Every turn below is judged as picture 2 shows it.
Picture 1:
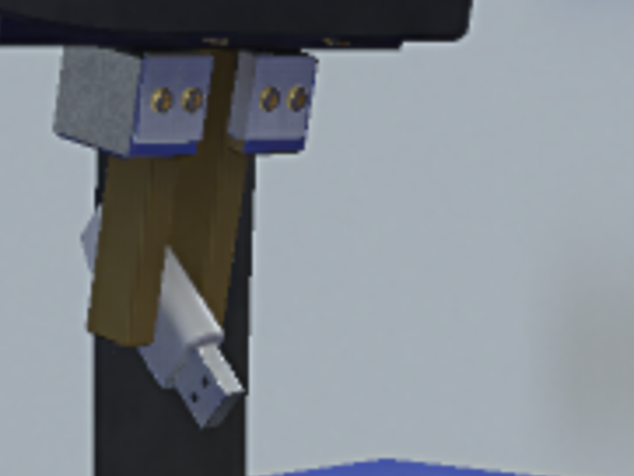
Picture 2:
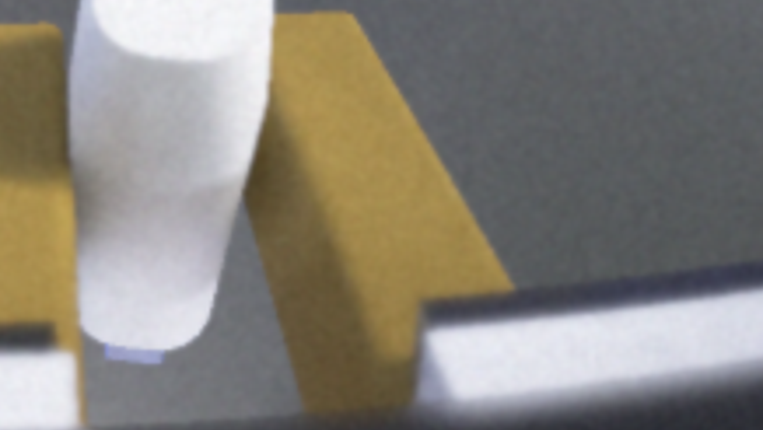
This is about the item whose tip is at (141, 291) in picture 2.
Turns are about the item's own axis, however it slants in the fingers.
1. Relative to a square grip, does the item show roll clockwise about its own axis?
yes
